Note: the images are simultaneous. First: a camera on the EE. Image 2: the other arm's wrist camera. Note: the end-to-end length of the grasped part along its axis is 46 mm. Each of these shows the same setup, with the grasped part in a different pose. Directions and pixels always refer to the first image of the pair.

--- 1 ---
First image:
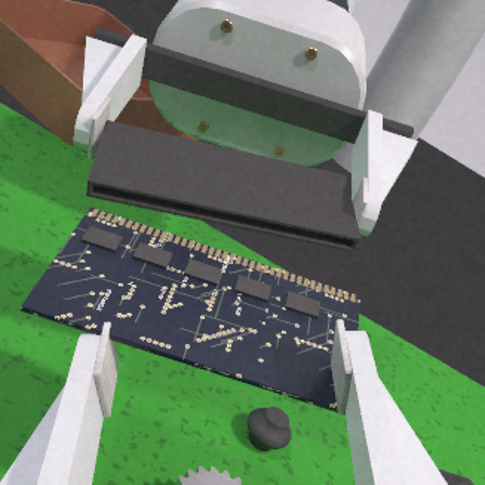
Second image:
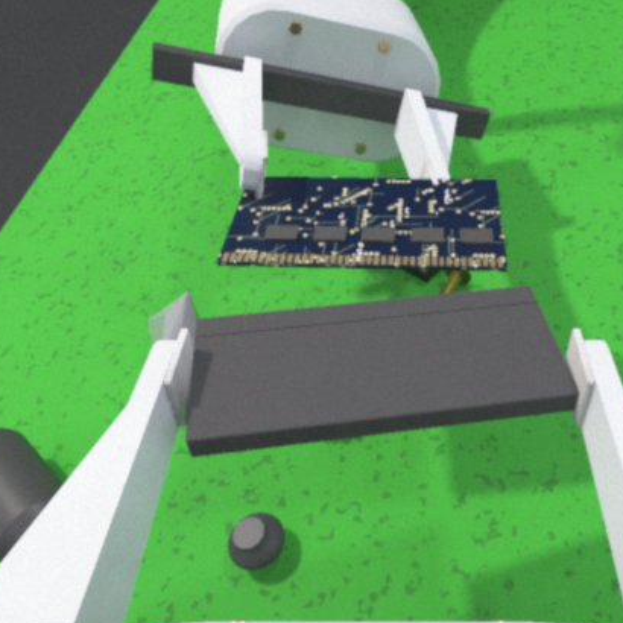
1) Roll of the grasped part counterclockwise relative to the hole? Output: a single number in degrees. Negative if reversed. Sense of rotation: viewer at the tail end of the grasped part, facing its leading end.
-0.4
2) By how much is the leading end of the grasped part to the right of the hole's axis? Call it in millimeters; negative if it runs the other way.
0
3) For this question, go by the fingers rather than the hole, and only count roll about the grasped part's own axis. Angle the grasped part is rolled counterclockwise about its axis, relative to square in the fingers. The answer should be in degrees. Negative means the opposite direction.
-15.6
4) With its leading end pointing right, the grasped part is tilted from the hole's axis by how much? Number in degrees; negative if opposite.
10.6
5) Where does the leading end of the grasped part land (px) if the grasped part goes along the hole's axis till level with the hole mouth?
(226, 218)

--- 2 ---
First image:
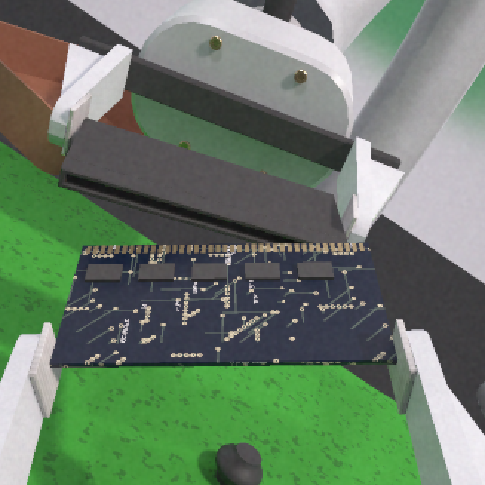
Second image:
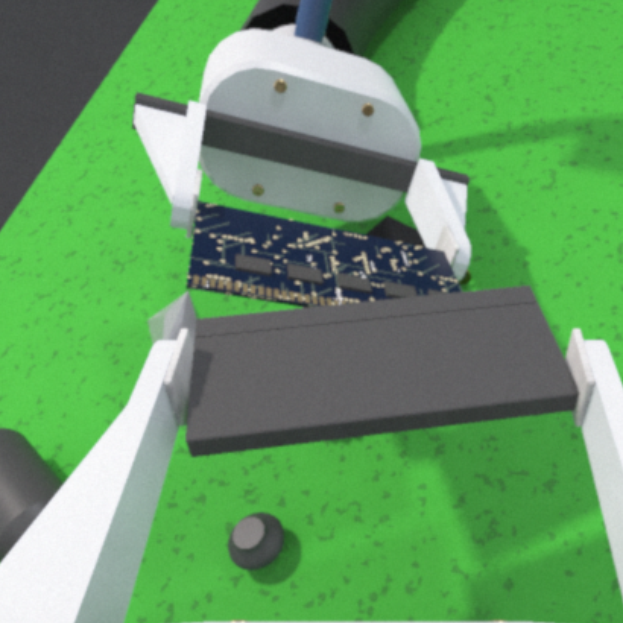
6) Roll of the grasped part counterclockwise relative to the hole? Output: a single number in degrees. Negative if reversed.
19.2
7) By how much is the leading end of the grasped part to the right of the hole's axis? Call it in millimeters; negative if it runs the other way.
5
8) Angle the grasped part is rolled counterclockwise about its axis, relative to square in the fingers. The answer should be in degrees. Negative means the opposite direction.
0.0
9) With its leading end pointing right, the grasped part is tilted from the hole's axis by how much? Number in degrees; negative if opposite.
0.5
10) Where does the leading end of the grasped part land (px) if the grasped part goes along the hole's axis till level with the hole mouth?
(225, 238)

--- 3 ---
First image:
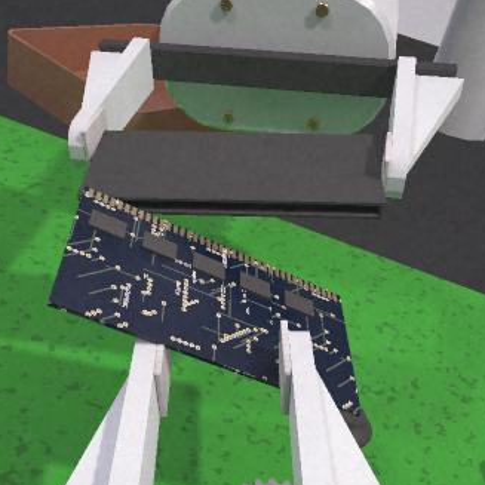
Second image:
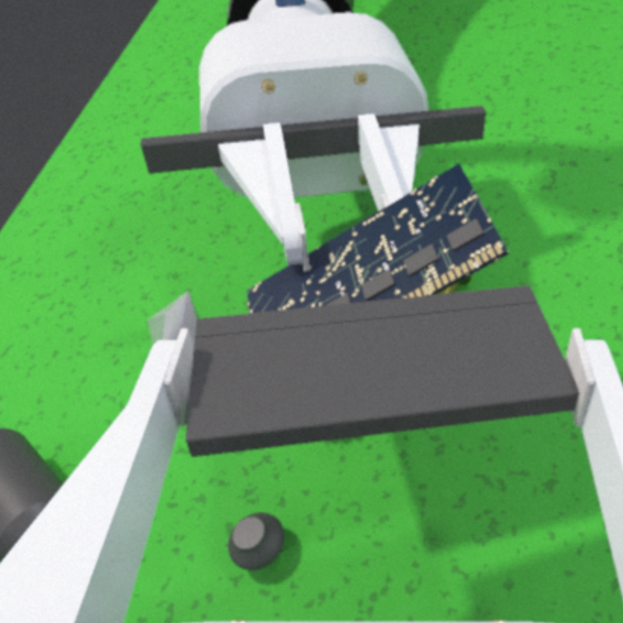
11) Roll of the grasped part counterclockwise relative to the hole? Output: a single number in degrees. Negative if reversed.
-28.8
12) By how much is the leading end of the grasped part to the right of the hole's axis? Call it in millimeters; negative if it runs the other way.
-2
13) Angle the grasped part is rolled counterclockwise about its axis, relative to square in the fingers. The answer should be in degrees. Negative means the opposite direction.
-28.8
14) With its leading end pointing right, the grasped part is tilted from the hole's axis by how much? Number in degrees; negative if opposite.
-3.2
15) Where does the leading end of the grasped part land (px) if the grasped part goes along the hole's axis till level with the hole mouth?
(221, 237)

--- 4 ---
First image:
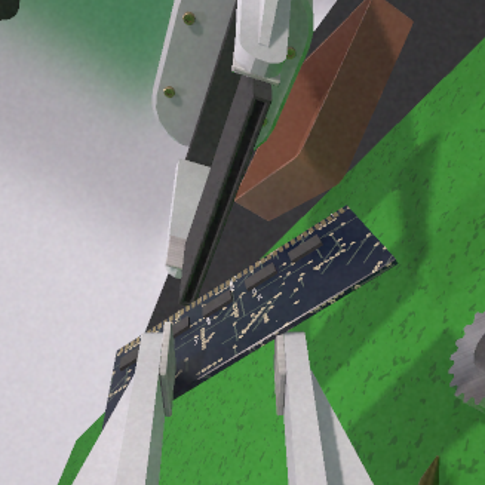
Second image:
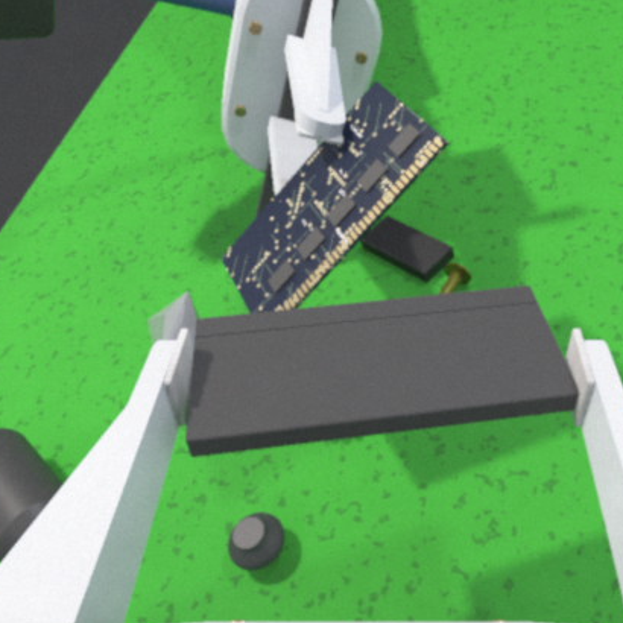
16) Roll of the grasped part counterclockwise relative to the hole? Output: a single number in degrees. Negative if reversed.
-39.8
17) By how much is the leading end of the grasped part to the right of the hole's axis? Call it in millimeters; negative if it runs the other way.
4
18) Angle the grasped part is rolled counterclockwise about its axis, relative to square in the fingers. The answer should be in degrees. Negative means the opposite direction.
32.2
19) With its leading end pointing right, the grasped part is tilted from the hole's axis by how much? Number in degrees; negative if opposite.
-4.3
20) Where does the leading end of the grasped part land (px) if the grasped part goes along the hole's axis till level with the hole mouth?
(230, 217)

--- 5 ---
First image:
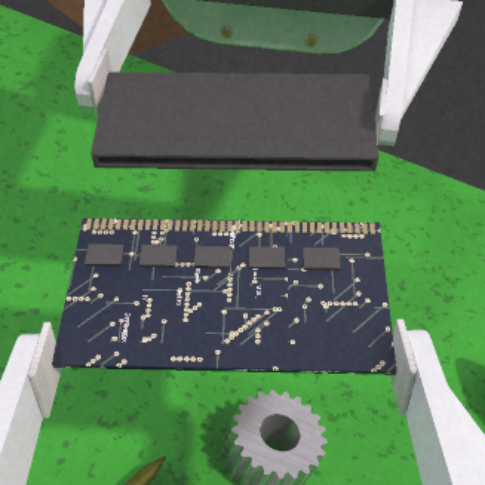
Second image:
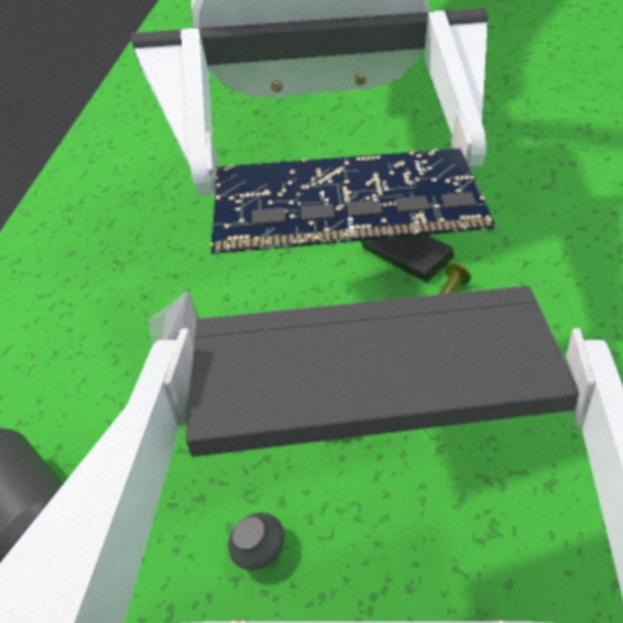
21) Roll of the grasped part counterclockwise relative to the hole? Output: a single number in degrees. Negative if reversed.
0.0
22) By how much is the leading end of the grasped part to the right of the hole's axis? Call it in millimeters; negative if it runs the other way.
0
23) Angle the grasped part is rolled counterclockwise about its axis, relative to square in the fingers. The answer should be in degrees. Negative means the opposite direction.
0.3
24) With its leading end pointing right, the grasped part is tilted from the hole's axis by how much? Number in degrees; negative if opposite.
0.0
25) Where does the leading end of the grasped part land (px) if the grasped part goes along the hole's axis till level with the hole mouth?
(233, 154)

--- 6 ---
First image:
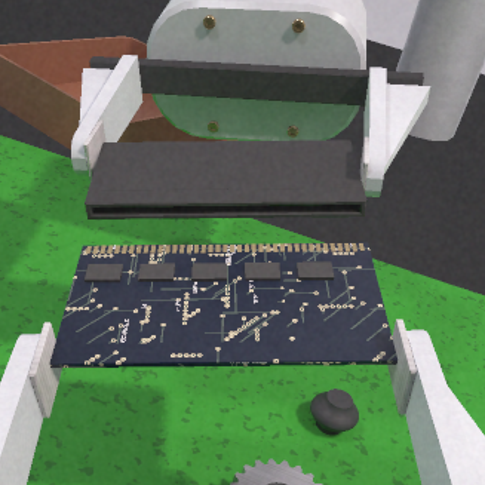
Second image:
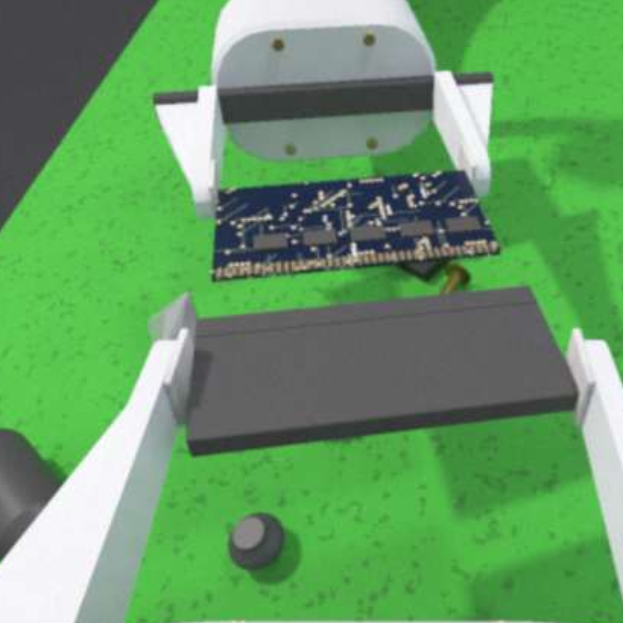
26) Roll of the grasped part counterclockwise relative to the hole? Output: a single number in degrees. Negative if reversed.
0.0
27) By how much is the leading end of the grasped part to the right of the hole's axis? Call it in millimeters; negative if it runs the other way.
0
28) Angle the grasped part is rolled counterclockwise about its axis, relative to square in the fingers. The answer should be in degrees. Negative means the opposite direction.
0.0
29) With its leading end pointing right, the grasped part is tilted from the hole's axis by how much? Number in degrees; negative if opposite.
0.0
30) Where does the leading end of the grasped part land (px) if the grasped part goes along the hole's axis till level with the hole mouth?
(225, 210)
